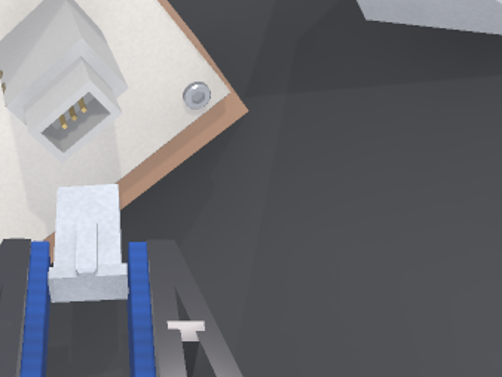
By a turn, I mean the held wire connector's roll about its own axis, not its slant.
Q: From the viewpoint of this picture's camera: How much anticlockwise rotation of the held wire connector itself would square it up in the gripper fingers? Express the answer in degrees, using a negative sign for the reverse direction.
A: -5

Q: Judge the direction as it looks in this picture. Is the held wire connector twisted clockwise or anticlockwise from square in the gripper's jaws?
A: Anticlockwise

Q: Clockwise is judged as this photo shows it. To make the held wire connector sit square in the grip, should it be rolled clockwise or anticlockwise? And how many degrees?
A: 5° clockwise

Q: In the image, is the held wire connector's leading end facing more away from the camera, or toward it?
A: Away
